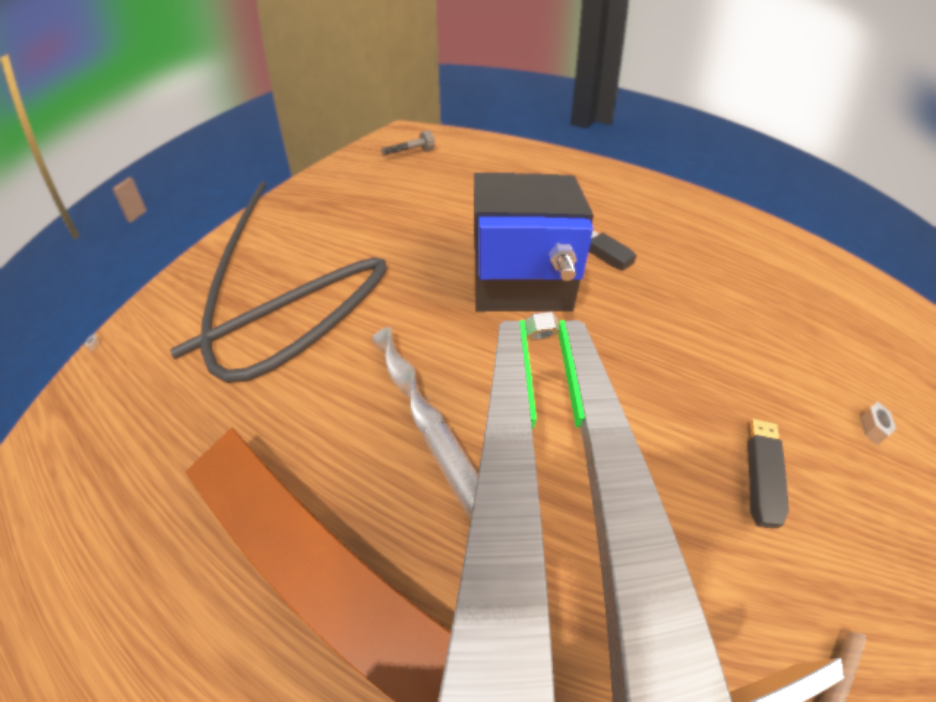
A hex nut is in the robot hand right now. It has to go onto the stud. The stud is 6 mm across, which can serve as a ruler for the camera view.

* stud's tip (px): (568, 275)
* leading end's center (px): (539, 319)
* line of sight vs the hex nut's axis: 69°
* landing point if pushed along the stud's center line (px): (527, 250)
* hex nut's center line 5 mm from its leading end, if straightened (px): (541, 331)
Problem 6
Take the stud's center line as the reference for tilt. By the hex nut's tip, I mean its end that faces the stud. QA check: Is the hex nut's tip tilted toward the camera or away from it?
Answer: The tip is tilted 24° toward the camera.
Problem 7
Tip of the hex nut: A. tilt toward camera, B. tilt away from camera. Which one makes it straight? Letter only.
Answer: B
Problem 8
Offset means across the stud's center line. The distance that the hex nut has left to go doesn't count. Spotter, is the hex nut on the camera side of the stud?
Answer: Yes
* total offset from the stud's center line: 0.0207 m
